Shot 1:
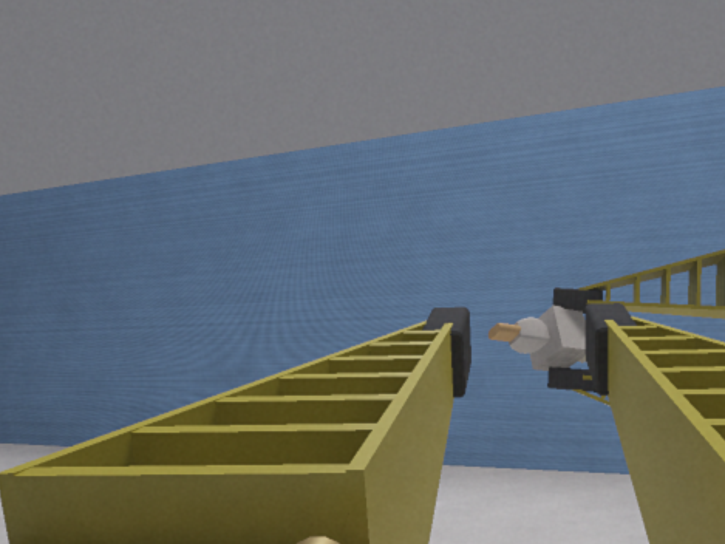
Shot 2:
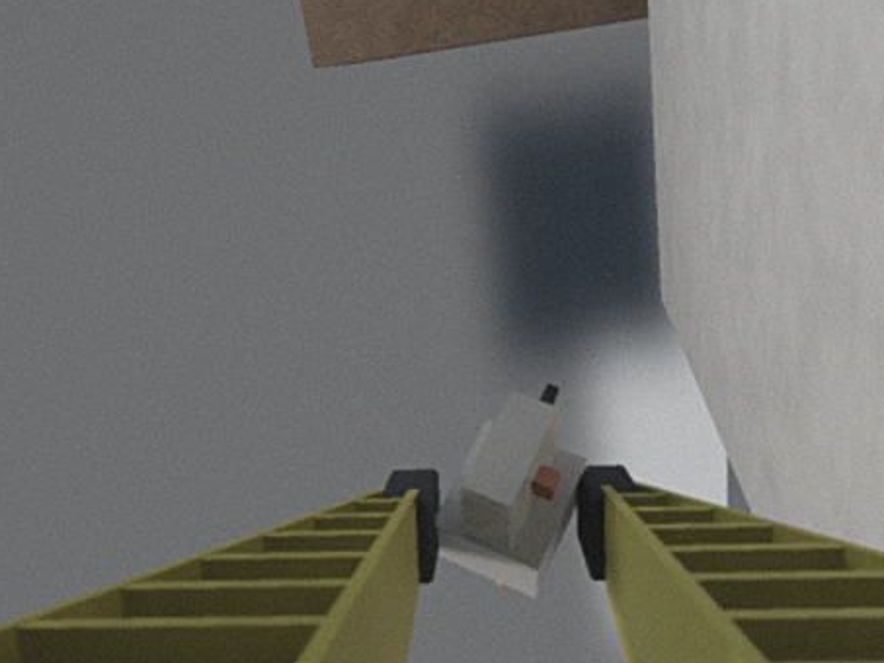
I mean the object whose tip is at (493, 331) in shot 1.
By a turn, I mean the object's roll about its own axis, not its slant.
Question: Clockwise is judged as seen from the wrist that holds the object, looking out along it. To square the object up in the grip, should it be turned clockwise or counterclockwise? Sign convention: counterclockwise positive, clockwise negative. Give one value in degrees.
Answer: +26
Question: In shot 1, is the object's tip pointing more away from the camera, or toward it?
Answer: Toward
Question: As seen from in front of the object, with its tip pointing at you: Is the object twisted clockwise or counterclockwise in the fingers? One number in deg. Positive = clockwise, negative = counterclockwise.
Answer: -26
